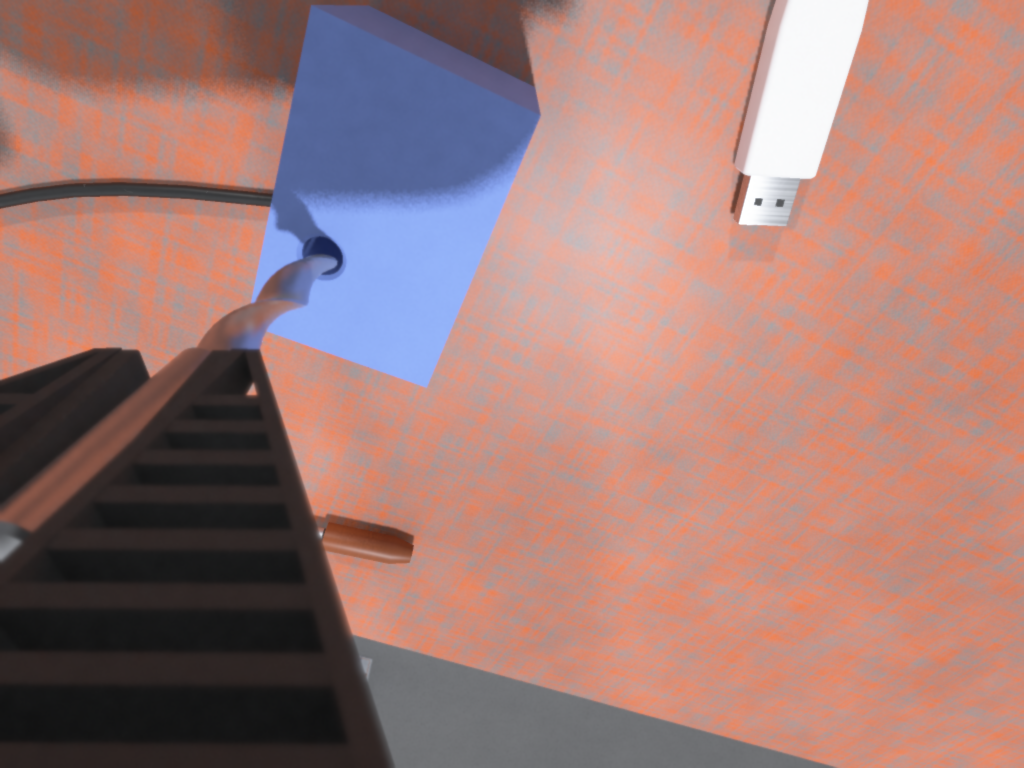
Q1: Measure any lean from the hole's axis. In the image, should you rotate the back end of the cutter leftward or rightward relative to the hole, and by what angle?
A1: Rightward, 5°
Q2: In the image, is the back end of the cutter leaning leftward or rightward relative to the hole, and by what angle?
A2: Leftward, 5°
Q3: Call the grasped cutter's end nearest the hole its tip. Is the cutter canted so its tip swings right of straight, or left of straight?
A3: Right
